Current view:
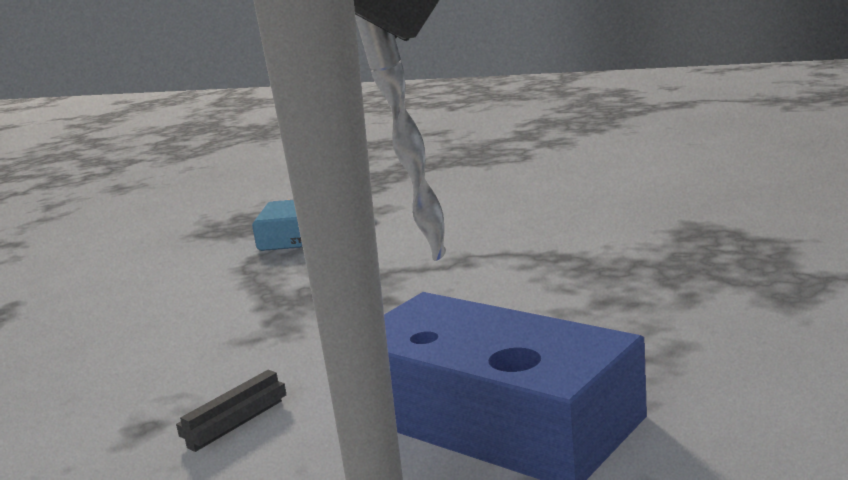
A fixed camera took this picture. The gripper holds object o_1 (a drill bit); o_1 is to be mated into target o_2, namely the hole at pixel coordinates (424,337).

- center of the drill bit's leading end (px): (439, 253)
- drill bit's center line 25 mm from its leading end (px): (413, 163)
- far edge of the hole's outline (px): (423, 331)
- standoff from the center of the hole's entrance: 27.6 mm
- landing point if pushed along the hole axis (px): (449, 352)
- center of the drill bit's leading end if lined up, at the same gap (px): (412, 242)
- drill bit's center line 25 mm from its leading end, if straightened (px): (428, 157)
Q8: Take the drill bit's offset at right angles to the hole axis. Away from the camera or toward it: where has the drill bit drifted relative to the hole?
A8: Toward it
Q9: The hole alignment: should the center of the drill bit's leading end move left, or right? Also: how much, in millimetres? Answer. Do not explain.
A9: 6.4 mm left
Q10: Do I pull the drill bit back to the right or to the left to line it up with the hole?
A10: left
